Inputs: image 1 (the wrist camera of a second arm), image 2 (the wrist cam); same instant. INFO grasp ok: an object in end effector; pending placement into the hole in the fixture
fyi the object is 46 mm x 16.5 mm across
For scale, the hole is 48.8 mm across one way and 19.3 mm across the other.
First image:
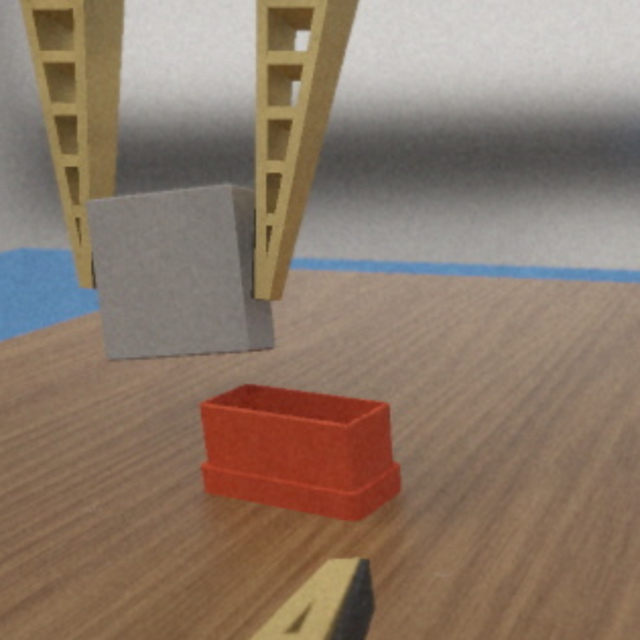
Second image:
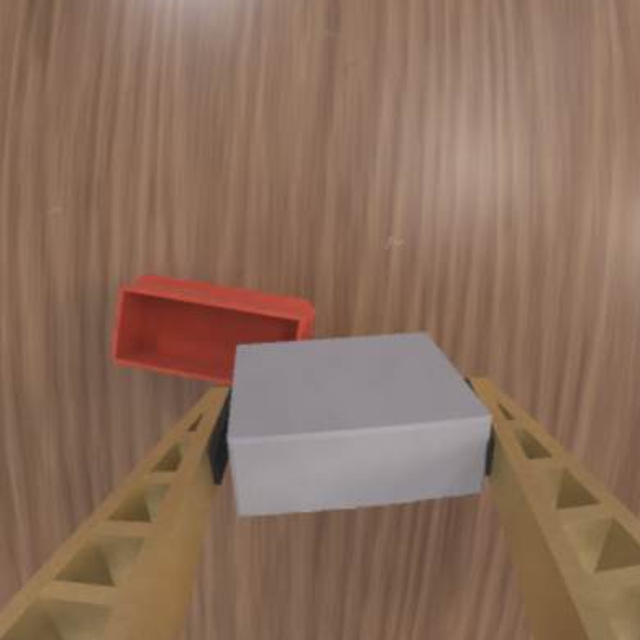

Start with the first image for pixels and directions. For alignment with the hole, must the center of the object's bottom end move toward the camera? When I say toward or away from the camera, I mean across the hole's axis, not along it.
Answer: yes
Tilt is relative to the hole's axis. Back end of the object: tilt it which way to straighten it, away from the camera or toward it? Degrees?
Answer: Toward the camera, 13°
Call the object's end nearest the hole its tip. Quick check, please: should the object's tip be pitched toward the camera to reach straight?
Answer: No
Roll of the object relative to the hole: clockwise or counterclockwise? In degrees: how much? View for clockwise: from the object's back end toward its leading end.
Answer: counterclockwise, 13°
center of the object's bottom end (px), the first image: x=192, y=355
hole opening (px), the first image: x=293, y=402
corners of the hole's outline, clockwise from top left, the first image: x=203, y=402, x=247, y=384, x=384, y=403, x=347, y=424
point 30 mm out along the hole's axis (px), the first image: x=283, y=298
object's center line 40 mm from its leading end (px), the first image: x=175, y=216
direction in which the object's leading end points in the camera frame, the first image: [0.07, 0.98, 0.16]
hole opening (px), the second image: x=203, y=340
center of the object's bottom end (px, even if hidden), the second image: x=333, y=369
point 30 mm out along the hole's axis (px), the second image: x=174, y=361
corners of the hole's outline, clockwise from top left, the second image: x=123, y=290, x=299, y=320, x=287, y=391, x=115, y=358
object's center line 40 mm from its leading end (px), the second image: x=359, y=453
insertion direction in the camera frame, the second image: [0.04, -0.13, 0.99]
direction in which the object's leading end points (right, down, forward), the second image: [-0.07, -0.33, 0.94]
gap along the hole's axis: 10.5 mm
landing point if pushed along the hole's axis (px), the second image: x=332, y=361
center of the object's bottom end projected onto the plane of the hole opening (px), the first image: x=197, y=389
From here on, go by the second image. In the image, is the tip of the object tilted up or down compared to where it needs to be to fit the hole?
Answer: up
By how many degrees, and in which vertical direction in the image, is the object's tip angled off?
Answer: 11° up
